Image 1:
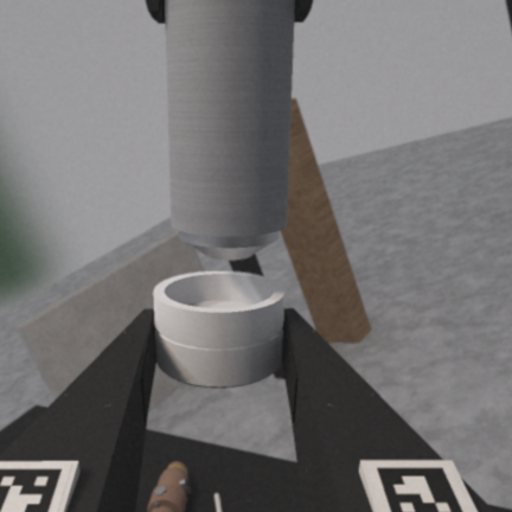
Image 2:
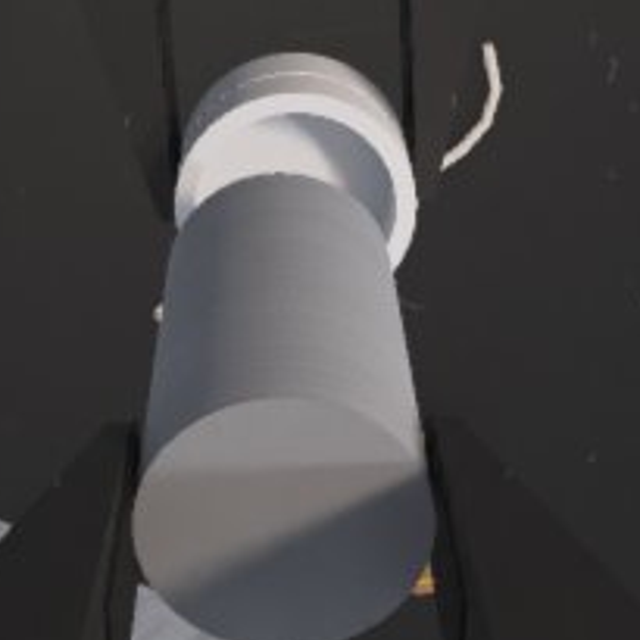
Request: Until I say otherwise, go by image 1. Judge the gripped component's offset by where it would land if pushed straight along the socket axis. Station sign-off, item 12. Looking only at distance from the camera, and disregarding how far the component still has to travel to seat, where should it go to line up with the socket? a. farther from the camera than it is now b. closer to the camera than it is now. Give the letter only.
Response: b
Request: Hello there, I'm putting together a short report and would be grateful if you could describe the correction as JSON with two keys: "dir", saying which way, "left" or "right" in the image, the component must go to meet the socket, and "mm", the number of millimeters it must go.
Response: {"dir": "left", "mm": 3}
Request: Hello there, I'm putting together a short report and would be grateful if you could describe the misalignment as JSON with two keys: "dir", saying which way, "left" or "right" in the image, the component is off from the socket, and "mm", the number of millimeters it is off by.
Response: {"dir": "right", "mm": 3}
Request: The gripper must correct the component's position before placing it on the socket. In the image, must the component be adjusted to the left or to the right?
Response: To the left
